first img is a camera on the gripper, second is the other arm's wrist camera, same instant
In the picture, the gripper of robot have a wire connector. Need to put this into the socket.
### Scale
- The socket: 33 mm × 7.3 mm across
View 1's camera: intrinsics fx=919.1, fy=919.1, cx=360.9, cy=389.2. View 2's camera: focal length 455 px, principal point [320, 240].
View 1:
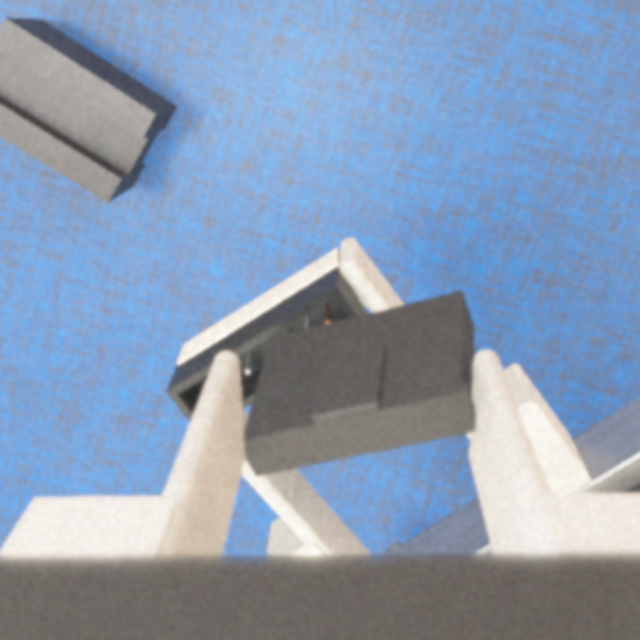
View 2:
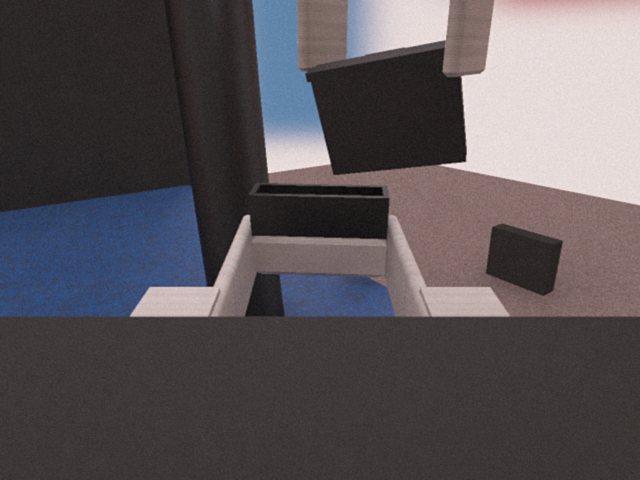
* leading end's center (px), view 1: [370, 330]
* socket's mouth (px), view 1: [266, 363]
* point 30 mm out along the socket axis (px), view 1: [253, 446]
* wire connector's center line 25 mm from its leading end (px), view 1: [356, 432]
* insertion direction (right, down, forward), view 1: [-0.03, -0.42, 0.90]
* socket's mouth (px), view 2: [319, 190]
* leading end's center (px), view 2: [398, 163]
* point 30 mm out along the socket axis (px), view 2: [319, 68]
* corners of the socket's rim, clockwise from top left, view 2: [260, 184], [382, 186], [383, 196], [254, 193]
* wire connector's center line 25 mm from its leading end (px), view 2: [381, 60]
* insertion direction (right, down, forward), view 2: [0.00, 0.90, 0.43]
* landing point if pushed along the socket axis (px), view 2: [396, 194]
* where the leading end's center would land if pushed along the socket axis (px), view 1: [369, 312]
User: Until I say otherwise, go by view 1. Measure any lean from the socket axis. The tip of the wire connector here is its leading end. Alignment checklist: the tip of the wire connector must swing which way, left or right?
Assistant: left
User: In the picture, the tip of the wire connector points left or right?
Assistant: right
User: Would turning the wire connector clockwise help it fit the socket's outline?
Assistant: No.
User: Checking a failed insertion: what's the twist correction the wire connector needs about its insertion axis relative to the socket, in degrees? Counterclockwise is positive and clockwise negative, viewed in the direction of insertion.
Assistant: 13°
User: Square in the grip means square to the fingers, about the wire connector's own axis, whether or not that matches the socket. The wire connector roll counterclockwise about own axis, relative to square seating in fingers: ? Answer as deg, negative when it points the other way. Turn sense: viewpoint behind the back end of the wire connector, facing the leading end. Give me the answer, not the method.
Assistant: 20
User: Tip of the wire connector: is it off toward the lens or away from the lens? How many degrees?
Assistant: Toward the lens, 14°
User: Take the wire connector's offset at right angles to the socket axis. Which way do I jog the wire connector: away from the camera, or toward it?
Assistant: away
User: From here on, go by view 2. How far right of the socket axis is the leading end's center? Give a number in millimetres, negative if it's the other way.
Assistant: 19.8
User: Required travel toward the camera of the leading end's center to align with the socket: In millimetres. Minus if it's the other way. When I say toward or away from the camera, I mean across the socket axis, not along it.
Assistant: -1.5
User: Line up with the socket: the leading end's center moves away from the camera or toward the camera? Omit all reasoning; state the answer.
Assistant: away
